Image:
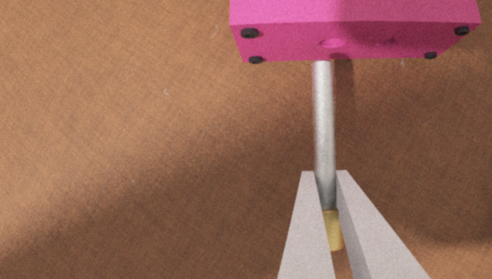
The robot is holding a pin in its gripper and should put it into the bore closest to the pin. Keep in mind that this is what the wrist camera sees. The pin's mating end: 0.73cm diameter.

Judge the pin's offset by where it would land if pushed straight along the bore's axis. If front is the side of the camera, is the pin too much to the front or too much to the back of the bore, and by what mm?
Too much to the front, 3.6 mm.
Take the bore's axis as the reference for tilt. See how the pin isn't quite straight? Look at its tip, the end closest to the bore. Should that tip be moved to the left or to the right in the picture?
Left
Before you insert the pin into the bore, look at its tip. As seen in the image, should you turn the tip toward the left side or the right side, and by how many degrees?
The left side, 2 degrees
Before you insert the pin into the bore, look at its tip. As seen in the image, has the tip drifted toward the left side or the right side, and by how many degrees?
The right side, 2 degrees
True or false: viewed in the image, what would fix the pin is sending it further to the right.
True
